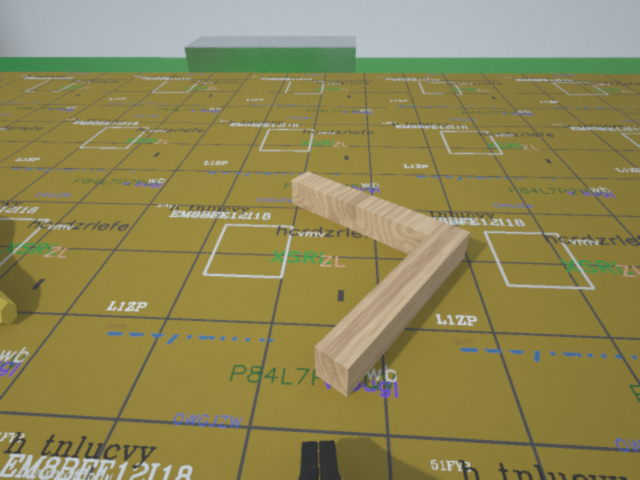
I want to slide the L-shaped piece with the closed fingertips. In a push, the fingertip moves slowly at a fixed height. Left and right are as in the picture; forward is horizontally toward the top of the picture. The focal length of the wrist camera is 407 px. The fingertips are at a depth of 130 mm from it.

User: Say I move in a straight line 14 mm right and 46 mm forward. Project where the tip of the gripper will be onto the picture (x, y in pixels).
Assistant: [351, 338]

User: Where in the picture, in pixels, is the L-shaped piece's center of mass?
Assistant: [379, 249]

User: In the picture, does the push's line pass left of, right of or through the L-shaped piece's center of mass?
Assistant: Through it

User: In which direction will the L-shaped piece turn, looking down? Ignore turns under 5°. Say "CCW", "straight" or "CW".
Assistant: straight

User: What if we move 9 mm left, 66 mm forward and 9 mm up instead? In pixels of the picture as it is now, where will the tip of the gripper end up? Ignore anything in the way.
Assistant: [297, 289]

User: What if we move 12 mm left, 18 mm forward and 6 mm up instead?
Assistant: [285, 390]
